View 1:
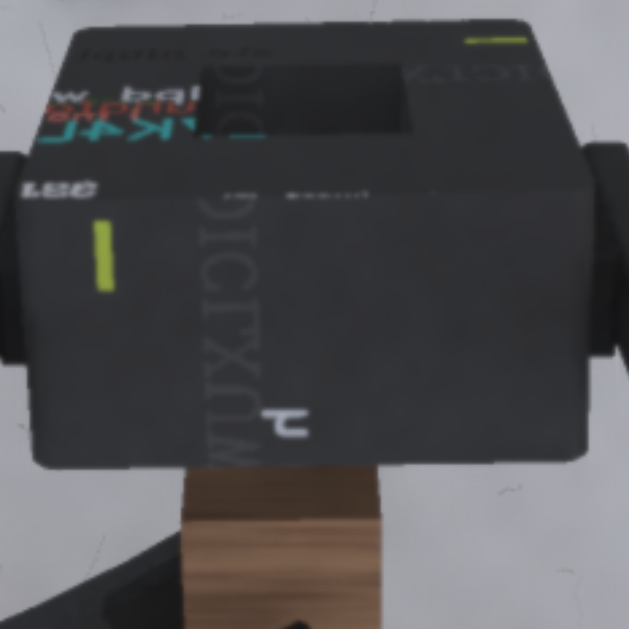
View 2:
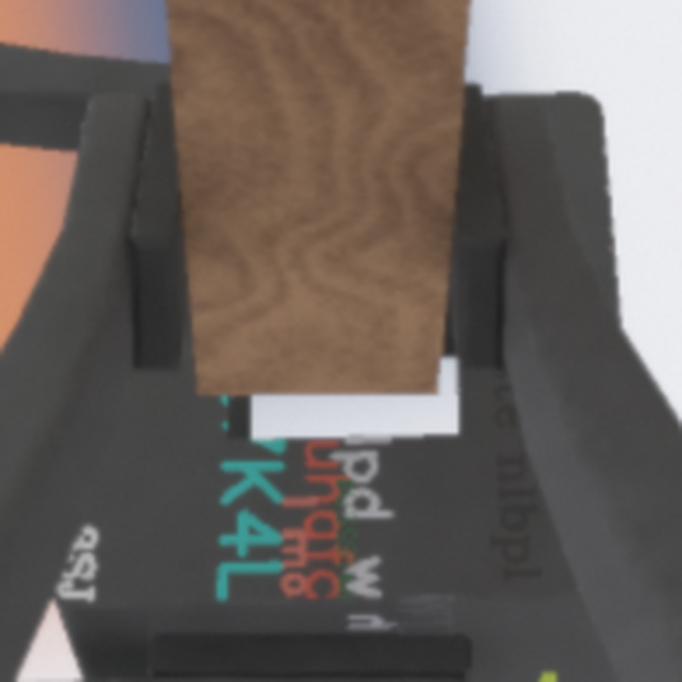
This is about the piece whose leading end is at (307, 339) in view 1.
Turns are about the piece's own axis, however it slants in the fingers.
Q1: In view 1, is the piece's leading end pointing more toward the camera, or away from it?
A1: away
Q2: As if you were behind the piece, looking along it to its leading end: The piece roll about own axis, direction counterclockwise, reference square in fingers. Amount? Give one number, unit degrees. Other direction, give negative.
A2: 0
